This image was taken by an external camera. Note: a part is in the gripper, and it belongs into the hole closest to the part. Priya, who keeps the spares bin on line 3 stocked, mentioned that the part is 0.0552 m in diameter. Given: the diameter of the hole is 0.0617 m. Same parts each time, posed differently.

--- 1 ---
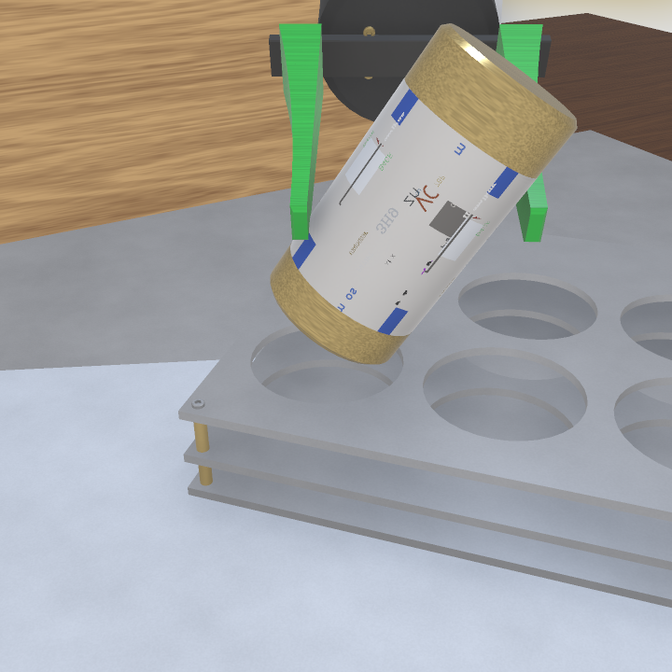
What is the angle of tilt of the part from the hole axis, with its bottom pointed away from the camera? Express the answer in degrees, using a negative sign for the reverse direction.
-1
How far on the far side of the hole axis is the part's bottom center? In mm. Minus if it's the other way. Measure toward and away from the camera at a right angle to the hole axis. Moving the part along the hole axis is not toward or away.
-10
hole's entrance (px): [327, 358]
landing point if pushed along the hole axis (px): [330, 372]

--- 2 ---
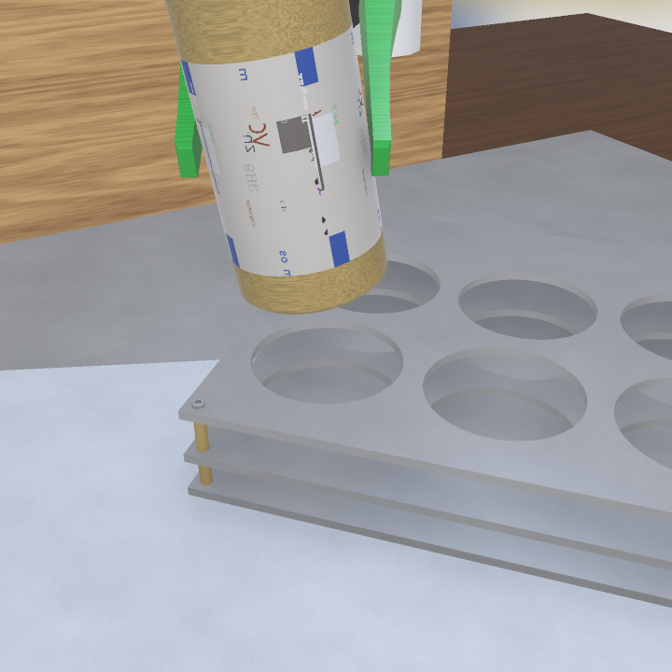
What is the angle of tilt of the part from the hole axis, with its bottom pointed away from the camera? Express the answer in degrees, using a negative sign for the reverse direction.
1
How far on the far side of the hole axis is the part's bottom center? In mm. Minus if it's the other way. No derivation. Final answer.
-8
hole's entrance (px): [327, 358]
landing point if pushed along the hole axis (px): [315, 370]

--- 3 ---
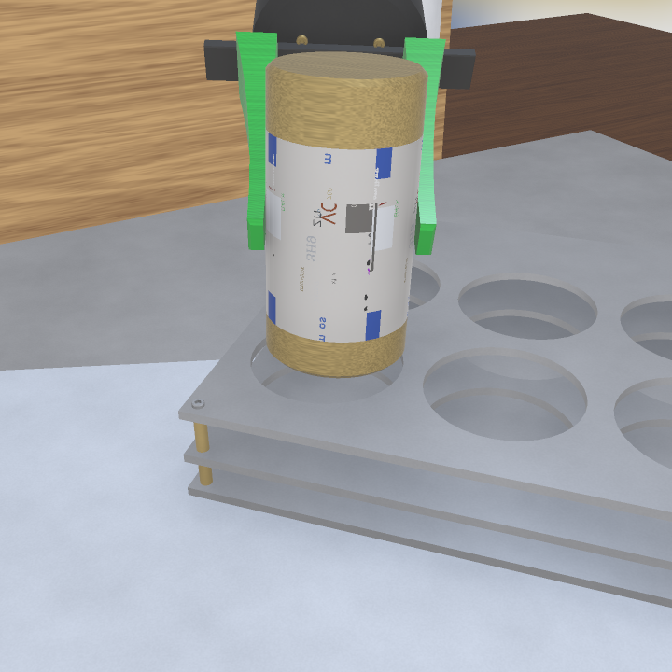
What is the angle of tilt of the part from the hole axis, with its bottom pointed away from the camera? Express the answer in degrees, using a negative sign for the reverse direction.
-4
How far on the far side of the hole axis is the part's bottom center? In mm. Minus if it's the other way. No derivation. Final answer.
0
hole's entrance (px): [327, 358]
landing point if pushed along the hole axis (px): [335, 359]

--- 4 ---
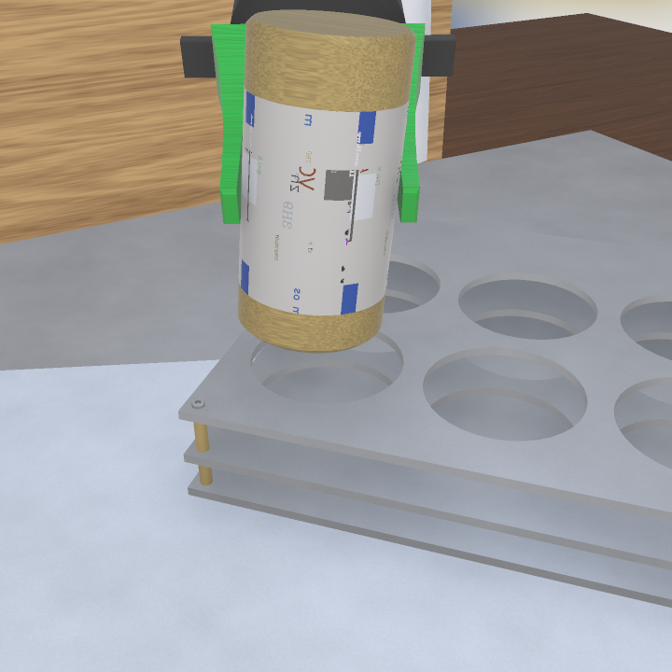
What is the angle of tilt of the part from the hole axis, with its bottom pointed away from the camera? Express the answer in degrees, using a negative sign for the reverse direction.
-3
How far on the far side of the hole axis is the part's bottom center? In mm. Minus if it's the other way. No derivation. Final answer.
-5
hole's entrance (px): [327, 358]
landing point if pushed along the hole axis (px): [310, 366]
